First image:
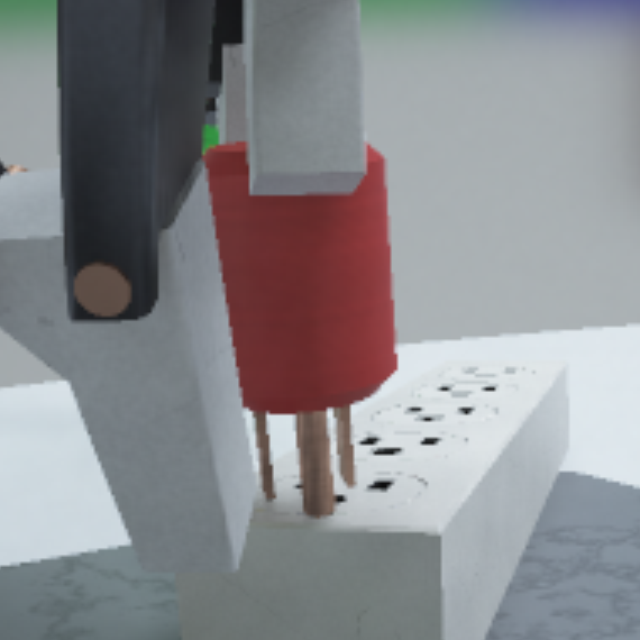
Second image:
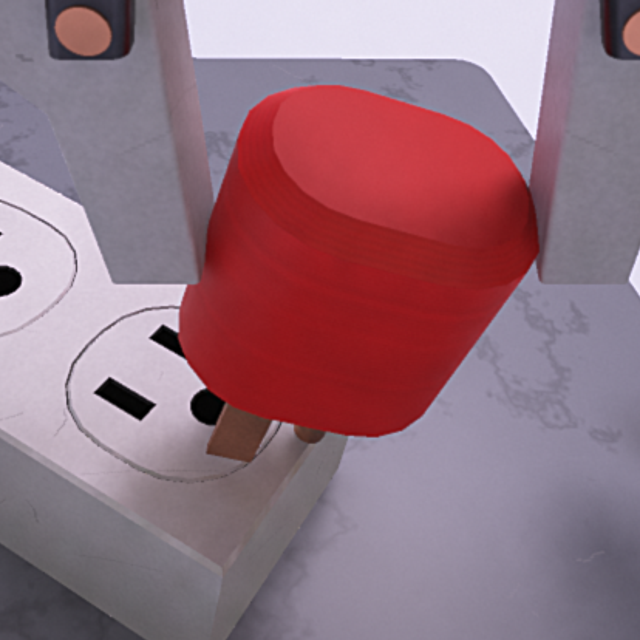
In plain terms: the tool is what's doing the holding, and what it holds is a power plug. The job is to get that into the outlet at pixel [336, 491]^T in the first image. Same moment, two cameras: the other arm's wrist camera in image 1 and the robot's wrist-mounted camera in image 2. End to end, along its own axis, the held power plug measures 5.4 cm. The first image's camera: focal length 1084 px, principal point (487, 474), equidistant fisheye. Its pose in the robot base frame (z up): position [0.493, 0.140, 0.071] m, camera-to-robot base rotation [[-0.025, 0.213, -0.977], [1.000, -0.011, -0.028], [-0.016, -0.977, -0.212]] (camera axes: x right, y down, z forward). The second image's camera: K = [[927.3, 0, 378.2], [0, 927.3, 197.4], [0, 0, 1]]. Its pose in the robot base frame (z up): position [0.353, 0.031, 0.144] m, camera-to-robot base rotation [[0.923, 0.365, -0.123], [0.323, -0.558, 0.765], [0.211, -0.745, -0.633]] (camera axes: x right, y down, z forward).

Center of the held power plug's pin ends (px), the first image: (313, 498)
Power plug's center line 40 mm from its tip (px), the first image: (289, 237)
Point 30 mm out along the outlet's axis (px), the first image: (329, 309)
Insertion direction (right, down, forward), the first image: [0.02, 0.98, 0.21]
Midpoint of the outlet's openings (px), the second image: (180, 386)
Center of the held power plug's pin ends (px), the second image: (269, 422)
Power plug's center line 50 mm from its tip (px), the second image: (392, 186)
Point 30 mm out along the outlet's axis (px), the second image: (198, 241)
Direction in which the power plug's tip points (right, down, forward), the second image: [-0.34, 0.67, 0.66]
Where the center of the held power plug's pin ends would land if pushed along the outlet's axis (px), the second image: (267, 431)
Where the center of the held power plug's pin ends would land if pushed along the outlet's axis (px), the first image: (314, 512)
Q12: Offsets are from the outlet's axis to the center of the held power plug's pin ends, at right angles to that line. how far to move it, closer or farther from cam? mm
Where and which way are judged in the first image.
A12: farther, 14.1 mm
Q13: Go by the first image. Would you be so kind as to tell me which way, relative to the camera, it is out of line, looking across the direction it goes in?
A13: Toward the camera
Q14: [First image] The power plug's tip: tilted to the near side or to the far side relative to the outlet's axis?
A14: Far side
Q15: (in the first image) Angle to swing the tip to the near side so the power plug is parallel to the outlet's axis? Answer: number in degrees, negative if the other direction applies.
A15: 9
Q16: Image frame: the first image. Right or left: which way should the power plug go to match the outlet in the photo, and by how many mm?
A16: Right, 3.7 mm
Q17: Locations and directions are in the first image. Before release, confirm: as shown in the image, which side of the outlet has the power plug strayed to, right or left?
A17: Left
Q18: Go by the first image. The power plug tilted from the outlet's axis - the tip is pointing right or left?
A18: Right
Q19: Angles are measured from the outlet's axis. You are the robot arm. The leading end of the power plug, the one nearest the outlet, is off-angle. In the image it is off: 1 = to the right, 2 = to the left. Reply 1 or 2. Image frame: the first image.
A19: 1
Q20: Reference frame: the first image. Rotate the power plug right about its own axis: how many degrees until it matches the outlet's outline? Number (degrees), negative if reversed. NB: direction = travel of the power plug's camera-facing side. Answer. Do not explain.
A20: -27
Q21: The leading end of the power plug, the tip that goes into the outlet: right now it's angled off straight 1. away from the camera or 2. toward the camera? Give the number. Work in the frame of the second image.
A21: 1
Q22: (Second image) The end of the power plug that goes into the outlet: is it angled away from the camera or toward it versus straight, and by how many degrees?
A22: Away from the camera, 4°
